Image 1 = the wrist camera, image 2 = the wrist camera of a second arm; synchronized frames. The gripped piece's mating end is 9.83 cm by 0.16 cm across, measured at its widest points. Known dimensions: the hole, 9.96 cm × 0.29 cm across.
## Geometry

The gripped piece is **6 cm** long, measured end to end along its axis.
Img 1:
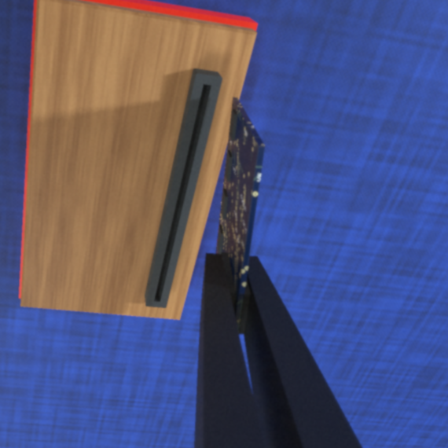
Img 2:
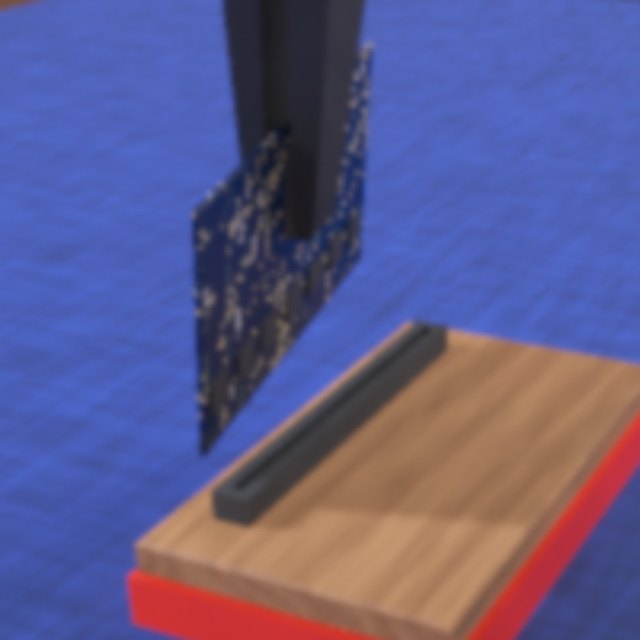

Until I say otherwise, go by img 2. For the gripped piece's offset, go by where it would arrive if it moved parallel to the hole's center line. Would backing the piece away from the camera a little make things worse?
Yes
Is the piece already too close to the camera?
No
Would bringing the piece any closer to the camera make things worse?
No
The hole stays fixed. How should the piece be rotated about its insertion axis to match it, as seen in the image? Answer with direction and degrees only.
clockwise 7 degrees
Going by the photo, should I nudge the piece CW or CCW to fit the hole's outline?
Nudge it 7° CW.
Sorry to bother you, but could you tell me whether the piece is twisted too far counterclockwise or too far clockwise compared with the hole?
Counterclockwise
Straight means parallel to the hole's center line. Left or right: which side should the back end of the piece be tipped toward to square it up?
Left
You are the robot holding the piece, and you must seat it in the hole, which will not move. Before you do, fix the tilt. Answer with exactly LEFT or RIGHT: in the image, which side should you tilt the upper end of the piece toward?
LEFT
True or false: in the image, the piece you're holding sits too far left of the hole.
True
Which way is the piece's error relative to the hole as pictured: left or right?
Left
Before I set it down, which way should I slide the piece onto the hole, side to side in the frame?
Right
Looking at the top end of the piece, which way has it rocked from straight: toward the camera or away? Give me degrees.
Toward the camera, 9°
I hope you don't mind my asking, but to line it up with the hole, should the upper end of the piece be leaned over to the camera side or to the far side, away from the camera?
Far side
